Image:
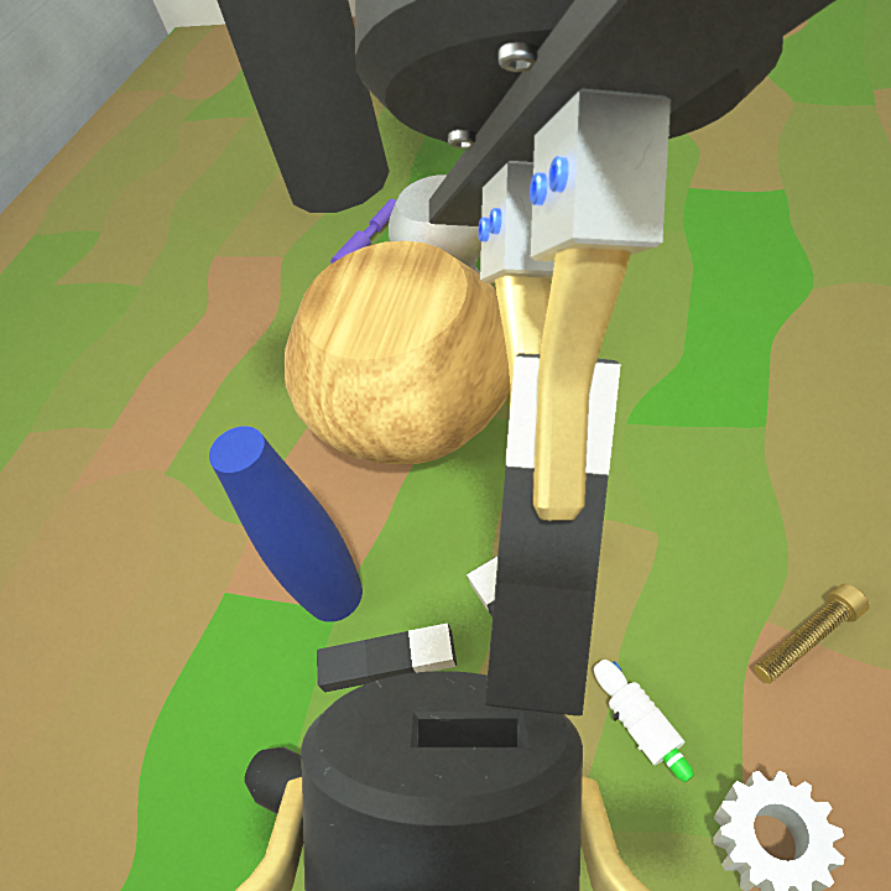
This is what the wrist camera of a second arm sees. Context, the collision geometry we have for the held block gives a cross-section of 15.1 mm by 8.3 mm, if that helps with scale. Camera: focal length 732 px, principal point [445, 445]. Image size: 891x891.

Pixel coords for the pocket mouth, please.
[469, 728]
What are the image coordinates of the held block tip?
[532, 699]
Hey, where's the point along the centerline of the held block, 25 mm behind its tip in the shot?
[547, 549]
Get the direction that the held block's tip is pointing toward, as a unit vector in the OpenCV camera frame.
[-0.07, 0.99, 0.15]
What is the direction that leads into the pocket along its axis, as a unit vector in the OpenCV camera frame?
[0.00, 0.99, 0.12]
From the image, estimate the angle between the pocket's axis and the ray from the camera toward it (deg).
62 deg
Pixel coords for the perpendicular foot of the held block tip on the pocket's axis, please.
[469, 703]
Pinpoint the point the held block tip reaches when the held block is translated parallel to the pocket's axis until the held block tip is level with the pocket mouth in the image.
[532, 725]
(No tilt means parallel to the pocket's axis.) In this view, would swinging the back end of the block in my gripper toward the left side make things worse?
No
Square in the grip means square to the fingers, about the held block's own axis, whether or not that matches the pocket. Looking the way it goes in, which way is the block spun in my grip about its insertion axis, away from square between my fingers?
Clockwise
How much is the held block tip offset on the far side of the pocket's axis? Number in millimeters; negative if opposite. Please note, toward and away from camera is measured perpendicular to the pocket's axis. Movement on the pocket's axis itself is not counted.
1.9
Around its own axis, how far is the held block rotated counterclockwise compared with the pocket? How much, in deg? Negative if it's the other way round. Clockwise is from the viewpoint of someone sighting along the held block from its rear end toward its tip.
-5
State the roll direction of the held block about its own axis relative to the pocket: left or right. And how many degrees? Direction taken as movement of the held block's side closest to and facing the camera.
left, 5 deg
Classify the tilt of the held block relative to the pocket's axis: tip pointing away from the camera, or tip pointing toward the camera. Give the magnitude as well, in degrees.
away, 1 deg
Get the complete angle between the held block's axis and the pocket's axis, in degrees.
5 deg
